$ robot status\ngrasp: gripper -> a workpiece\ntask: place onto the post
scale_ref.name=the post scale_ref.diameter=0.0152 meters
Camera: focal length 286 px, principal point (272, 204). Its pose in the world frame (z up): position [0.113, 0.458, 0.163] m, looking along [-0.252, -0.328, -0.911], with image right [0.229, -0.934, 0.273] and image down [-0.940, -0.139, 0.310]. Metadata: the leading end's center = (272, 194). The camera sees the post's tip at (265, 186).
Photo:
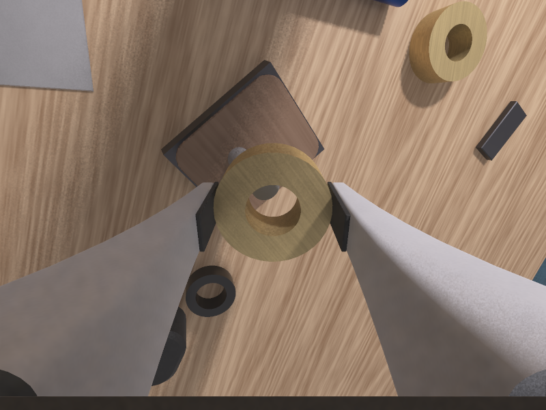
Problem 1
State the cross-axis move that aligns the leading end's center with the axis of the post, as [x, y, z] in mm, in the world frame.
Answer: [0.4, 0.1, 0.0]
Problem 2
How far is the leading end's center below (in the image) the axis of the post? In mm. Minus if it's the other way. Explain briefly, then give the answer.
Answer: Leading end at (272, 194), post at (265, 186)
Gap along the axis ≈ 10.6 mm
Pushed straight on, it lands at (265, 187)
Its miss has a component of 0.8 px down in the image
Scale that way ≈ 1.85 px/mm
Offset = 0.8 / 1.85 = 0.4 mm
Answer: 0.4
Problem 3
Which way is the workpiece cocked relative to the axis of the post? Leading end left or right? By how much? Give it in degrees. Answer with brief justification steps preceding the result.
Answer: Leading end at (272, 194)
10 mm back along its center line: (272, 202)
If it were straight, that would be at (280, 202)
The difference has a component of 7.3 px left
At about 2.13 px/mm, that's 7.3 / 2.13 = 3.4 mm
Its back end leans asin(3.4 / 10) = 20° that way, so its leading end points right
Answer: Right, 20°
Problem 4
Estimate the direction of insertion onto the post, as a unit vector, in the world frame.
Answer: [0.08, 0.10, -0.99]
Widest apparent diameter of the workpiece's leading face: 103 px
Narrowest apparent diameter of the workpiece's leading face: 96 px
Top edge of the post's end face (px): (265, 172)
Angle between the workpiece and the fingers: 0°
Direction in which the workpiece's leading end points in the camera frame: [0.00, -0.39, 0.92]
